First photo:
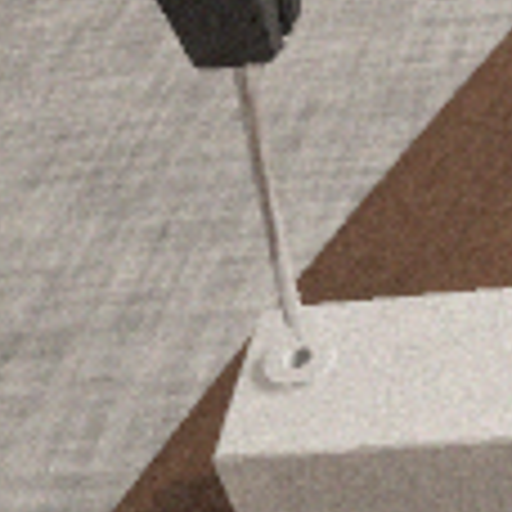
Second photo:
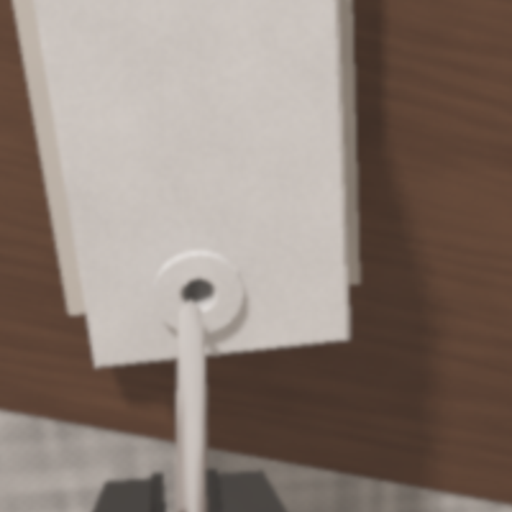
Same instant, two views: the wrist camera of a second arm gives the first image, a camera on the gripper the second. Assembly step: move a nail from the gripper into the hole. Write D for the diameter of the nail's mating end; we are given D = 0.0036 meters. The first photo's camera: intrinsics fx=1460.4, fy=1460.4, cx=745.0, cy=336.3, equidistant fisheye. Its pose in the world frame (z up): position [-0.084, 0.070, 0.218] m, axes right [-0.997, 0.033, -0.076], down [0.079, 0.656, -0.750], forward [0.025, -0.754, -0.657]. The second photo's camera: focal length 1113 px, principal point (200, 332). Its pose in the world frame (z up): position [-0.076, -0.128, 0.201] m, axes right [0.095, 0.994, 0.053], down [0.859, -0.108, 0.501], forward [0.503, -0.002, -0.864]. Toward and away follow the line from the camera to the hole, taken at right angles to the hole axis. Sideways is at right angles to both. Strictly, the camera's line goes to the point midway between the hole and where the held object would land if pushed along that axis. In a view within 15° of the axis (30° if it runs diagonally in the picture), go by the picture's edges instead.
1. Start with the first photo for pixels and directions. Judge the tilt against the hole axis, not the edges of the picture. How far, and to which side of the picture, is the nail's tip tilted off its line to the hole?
6° to the left
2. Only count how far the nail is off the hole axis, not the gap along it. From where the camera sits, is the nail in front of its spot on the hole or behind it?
behind
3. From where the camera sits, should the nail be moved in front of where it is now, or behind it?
in front
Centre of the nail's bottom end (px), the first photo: (298, 341)
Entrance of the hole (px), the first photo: (297, 357)
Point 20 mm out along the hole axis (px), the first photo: (268, 273)
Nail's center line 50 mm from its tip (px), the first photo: (249, 106)
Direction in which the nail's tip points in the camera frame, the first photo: [-0.01, 0.78, 0.63]
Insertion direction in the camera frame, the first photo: [0.08, 0.75, 0.66]
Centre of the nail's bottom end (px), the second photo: (191, 301)
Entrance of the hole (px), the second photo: (198, 295)
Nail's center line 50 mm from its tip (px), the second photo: (191, 480)
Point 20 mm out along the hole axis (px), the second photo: (205, 363)
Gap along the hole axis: 2.8 mm
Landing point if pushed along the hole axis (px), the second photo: (190, 292)
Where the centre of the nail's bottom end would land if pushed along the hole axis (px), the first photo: (302, 352)
